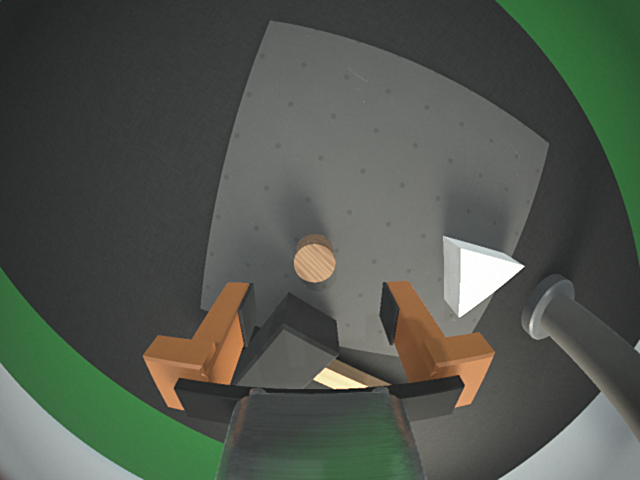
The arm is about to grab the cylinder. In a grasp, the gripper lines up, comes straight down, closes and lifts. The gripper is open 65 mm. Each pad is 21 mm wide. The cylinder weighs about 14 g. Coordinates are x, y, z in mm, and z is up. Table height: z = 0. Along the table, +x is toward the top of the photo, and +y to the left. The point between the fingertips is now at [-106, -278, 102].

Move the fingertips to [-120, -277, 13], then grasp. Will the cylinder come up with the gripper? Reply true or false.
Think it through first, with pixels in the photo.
Open fingertips: [278, 260] and [355, 260]
Their height above the table: 13 mm
Way in: clear.
The fingers overlap it by 15 mm from their tips.
Width at the pads: 31 mm
Once gripped, the pads press on it head-on.
Weight: about 14 g
Center of mass: [314, 257], 3 mm horizontally from the middle of where it's gripped
The pads can hold that.
Answer: true
